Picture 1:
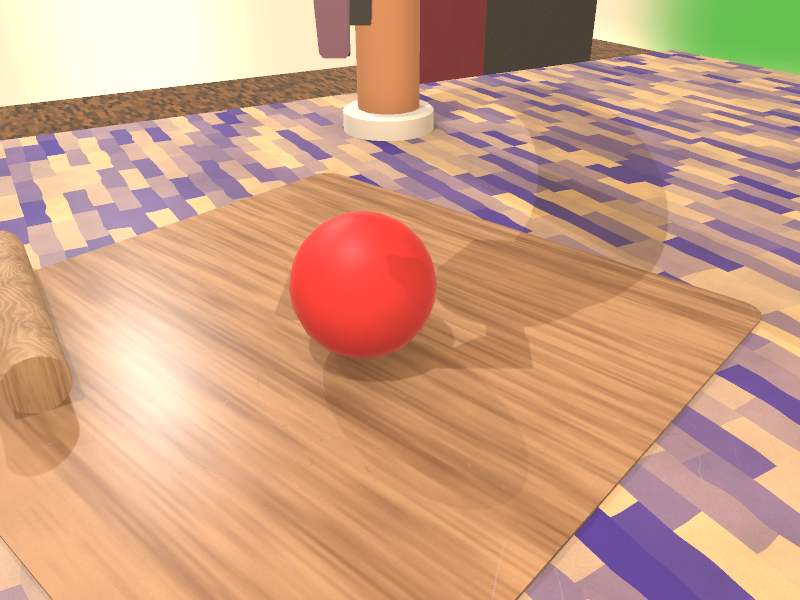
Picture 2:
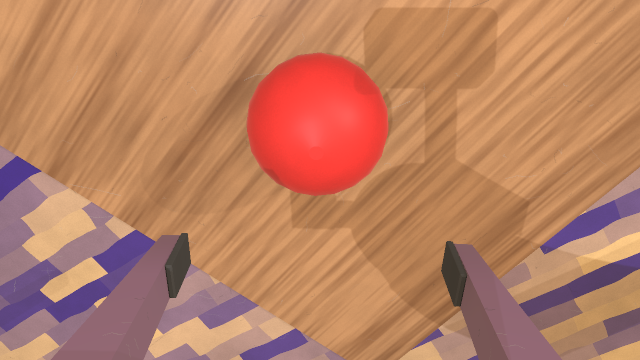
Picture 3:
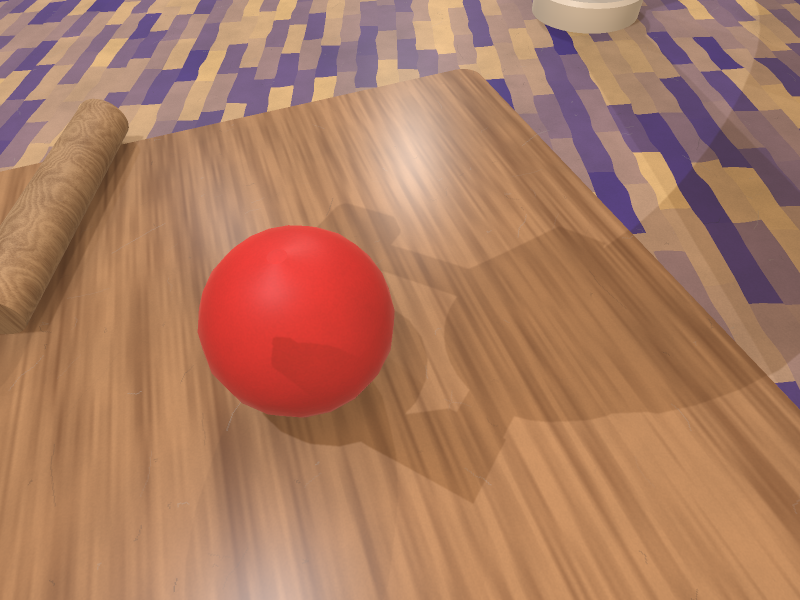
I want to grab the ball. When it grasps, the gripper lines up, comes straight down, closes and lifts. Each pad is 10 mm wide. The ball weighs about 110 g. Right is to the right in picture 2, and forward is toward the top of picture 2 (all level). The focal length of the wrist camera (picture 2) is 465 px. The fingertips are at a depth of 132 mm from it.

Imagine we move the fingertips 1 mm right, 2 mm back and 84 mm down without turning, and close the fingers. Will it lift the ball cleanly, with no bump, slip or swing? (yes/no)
no

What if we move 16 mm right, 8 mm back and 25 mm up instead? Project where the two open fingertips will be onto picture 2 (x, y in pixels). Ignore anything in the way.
(233, 334) and (529, 343)

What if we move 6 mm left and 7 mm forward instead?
(164, 227) and (423, 235)

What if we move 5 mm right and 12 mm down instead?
(218, 224) and (451, 232)

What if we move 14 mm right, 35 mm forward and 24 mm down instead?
(243, 104) and (485, 111)
